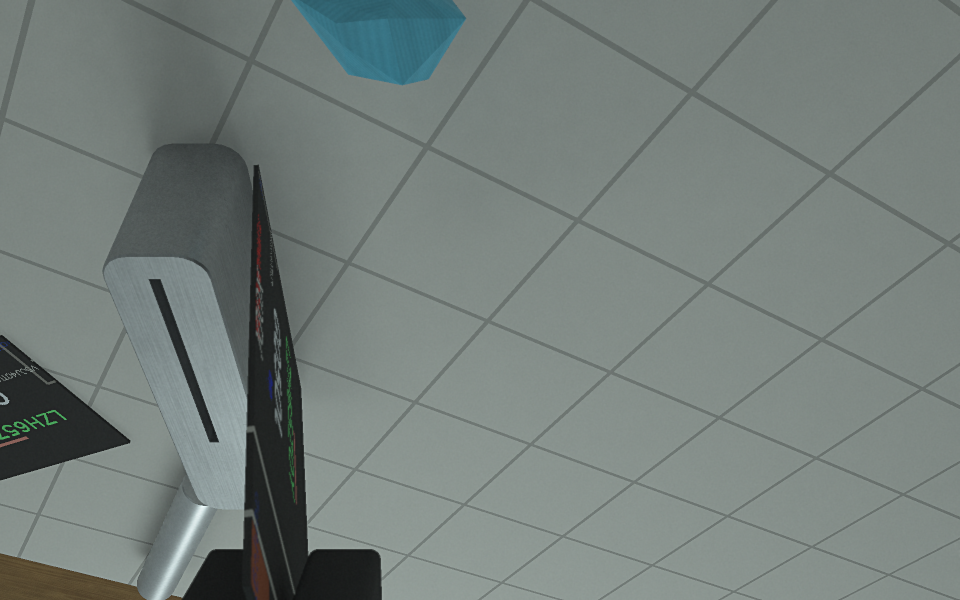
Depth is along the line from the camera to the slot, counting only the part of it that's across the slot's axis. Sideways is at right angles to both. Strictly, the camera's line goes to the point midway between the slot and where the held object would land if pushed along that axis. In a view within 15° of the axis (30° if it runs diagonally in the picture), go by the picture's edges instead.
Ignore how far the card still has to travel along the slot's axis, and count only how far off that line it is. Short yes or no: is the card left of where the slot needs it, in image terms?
No

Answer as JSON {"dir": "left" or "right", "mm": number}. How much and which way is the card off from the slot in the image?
{"dir": "right", "mm": 13.5}

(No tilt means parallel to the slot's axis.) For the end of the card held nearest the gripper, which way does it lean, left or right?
right

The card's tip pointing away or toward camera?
away

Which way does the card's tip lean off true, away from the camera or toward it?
Away

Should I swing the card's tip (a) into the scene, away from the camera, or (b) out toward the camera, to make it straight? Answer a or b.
b

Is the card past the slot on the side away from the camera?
No

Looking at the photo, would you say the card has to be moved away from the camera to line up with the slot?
Yes

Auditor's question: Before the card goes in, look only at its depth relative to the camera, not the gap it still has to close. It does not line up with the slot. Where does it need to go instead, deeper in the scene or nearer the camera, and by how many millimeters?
Deeper in the scene, 37.2 mm
